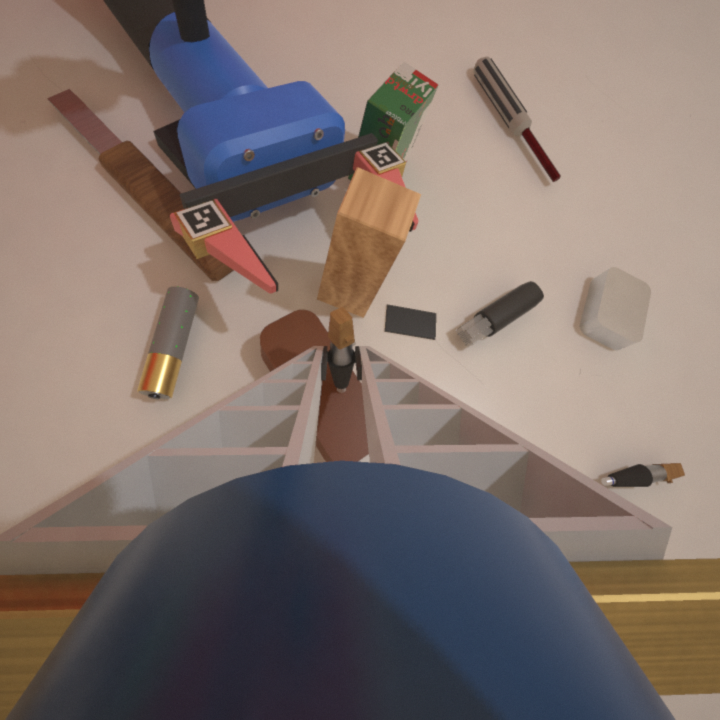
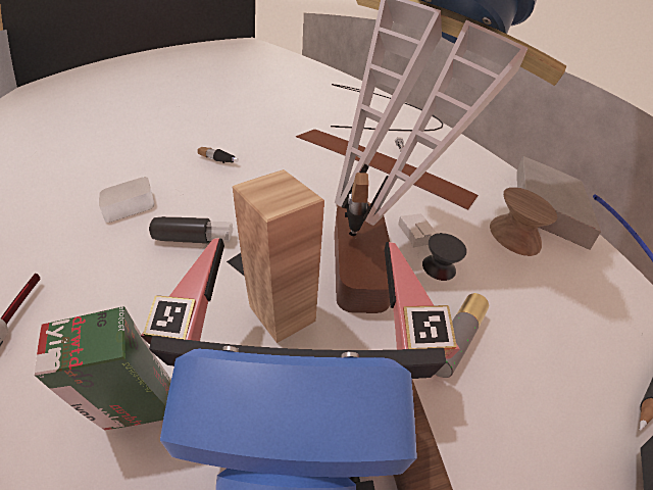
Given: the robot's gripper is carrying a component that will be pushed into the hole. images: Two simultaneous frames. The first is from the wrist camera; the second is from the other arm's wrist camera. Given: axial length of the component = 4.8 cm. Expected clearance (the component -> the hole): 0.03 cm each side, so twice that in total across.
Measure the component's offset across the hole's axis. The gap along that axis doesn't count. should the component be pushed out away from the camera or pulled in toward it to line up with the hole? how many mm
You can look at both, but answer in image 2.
pulled in toward the camera, 1.5 mm
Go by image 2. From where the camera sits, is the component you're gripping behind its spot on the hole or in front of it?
Behind
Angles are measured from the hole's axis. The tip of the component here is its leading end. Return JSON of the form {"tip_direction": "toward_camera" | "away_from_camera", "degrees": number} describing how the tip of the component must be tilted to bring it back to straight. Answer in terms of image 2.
{"tip_direction": "toward_camera", "degrees": 22}
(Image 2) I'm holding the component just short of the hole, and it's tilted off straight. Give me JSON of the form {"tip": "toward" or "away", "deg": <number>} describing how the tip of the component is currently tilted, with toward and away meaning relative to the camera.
{"tip": "away", "deg": 22}
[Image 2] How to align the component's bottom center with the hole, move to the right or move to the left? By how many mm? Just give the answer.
left, 0.6 mm
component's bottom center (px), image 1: [341, 389]
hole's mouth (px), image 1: [341, 386]
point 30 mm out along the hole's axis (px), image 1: [353, 367]
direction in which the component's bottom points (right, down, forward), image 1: [-0.03, 0.61, 0.79]
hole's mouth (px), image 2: [352, 233]
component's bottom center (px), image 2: [354, 231]
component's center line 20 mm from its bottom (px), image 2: [357, 212]
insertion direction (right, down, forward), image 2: [-0.05, 0.77, 0.63]
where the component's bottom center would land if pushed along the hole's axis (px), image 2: [354, 232]
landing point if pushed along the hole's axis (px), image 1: [341, 389]
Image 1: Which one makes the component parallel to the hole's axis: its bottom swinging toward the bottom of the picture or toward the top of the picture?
up
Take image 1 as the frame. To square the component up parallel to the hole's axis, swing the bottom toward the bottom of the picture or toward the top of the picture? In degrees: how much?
up, 20 degrees
